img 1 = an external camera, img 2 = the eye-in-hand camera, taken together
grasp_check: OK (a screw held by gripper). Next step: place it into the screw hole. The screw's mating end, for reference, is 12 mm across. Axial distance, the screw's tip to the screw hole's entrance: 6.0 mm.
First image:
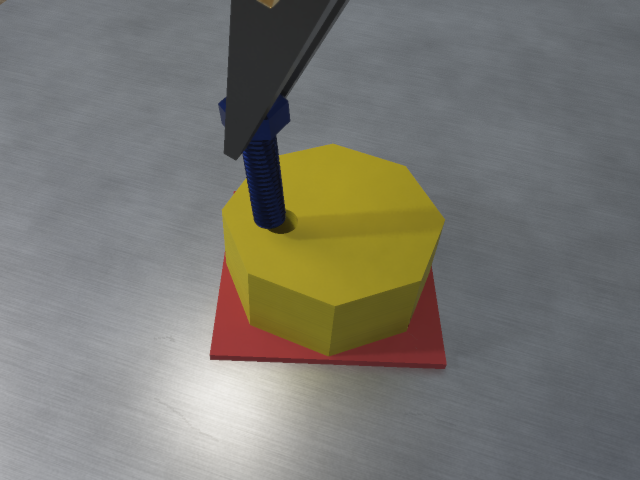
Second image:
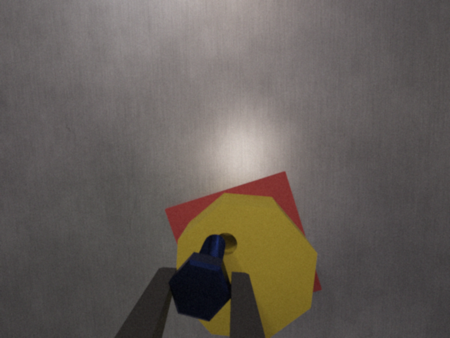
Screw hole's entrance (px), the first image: (280, 221)
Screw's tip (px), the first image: (270, 218)
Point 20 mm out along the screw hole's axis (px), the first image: (281, 181)
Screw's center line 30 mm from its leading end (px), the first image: (260, 152)
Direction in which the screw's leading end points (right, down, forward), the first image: [0.06, 0.70, 0.71]
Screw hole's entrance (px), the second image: (225, 244)
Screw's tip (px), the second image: (214, 244)
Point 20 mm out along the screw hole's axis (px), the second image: (223, 261)
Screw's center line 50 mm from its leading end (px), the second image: (198, 291)
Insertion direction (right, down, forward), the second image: [0.05, -0.10, 0.99]
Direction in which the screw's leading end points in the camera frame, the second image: [0.06, 0.00, 1.00]
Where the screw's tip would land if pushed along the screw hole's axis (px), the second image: (215, 240)
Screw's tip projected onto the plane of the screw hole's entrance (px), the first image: (270, 229)
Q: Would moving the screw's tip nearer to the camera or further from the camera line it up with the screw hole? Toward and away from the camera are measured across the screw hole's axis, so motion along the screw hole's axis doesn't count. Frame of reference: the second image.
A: Further
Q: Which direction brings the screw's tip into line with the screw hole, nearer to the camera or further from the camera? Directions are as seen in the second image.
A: Further
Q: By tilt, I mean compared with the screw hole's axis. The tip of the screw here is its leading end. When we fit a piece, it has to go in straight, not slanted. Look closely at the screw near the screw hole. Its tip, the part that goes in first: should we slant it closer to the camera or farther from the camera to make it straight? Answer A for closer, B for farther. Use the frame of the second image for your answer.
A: A
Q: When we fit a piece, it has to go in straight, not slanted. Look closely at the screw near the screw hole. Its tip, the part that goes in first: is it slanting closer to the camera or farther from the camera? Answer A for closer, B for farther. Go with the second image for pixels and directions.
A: B
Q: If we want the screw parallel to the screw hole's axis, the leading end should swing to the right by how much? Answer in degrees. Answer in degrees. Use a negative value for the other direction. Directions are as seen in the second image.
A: -1
